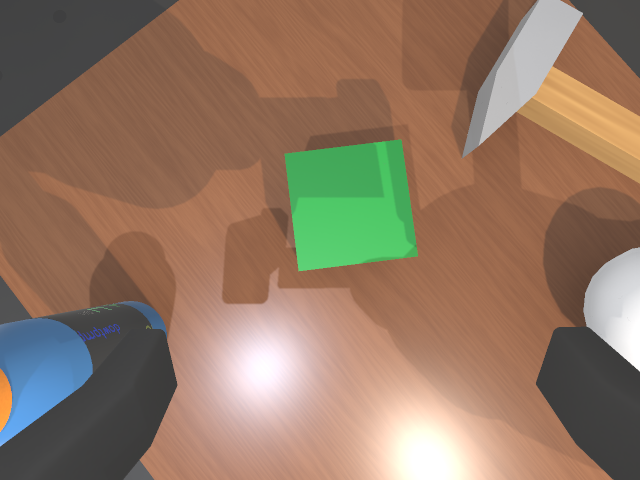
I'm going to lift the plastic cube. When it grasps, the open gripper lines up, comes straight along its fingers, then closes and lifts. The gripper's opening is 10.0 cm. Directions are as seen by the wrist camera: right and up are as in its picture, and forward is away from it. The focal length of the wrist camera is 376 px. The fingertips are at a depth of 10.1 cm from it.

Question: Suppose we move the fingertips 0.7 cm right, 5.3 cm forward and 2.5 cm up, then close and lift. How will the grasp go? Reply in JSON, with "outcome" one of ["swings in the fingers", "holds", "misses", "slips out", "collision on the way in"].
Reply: {"outcome": "misses"}

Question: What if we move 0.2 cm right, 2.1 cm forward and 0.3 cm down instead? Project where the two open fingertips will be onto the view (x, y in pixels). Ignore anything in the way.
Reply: (204, 347) and (512, 346)

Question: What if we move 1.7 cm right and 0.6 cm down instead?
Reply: (235, 383) and (608, 381)

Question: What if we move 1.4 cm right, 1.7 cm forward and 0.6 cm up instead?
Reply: (238, 324) and (558, 323)

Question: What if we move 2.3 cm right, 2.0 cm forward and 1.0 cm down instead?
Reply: (266, 372) and (578, 370)

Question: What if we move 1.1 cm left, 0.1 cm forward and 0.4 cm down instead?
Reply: (133, 372) and (500, 370)

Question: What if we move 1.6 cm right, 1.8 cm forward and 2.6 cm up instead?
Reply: (244, 261) and (560, 259)
